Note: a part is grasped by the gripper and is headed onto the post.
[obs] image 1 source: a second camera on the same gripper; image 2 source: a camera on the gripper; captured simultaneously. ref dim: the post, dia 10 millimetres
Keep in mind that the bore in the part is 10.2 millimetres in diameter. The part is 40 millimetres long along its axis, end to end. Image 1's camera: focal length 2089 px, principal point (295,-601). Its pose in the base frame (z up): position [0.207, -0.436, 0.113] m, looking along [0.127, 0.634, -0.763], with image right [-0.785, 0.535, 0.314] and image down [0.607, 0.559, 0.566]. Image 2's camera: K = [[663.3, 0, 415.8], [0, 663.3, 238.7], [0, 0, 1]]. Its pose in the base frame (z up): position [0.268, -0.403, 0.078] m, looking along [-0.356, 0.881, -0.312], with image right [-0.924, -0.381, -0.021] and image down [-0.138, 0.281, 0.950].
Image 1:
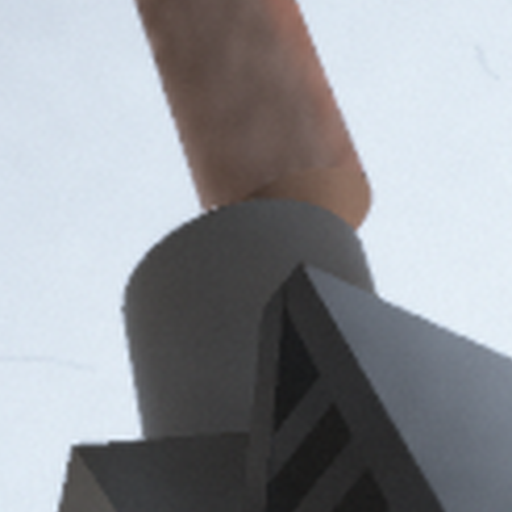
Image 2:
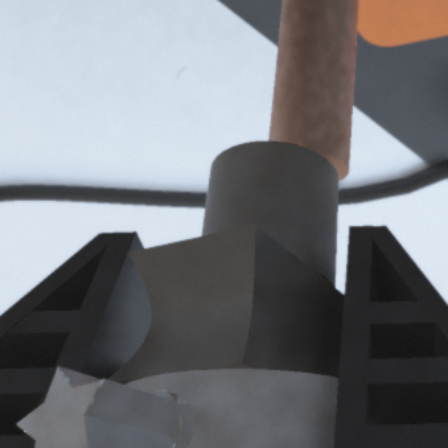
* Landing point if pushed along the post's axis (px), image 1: (234,253)
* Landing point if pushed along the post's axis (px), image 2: (277,159)
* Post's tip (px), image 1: (294,221)

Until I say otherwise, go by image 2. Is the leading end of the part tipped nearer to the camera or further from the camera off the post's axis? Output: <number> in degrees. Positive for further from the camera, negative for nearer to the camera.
9

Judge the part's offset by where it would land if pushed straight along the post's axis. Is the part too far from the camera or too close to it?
Too close to the camera, by 1.7 mm.

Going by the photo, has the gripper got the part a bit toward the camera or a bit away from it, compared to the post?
A bit toward the camera, 1.7 mm.
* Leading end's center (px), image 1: (244,283)
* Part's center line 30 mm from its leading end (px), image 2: (254,439)

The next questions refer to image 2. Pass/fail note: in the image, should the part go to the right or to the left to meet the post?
To the right

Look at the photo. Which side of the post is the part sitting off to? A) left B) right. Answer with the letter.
A
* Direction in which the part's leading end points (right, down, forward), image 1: [-0.21, -0.48, 0.85]
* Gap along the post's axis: 2.1 mm
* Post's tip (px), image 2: (307,168)
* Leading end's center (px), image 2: (276,175)
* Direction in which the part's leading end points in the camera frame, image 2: [-0.03, -0.89, 0.45]
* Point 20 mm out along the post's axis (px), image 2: (295,332)
